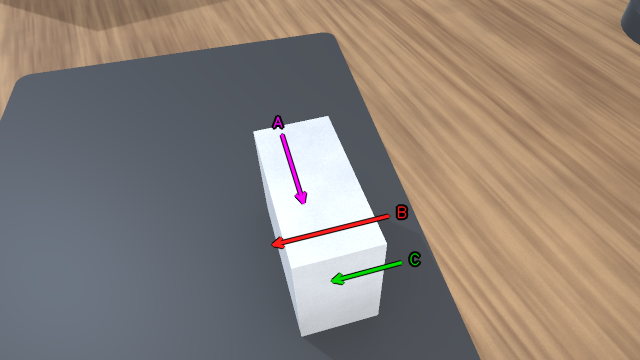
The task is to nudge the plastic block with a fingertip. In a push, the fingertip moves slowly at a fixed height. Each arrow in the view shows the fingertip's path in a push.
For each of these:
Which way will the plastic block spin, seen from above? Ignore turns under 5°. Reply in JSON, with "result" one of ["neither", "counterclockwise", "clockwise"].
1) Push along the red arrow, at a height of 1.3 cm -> {"result": "counterclockwise"}
